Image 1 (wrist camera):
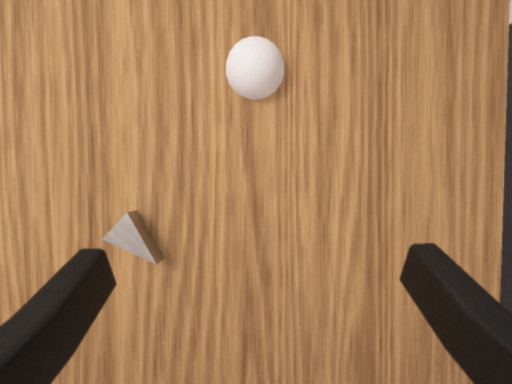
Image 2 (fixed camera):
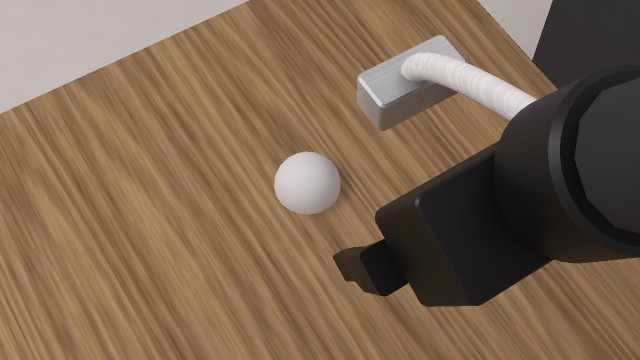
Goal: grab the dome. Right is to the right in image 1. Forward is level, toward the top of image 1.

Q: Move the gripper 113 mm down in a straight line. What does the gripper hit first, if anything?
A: Nothing
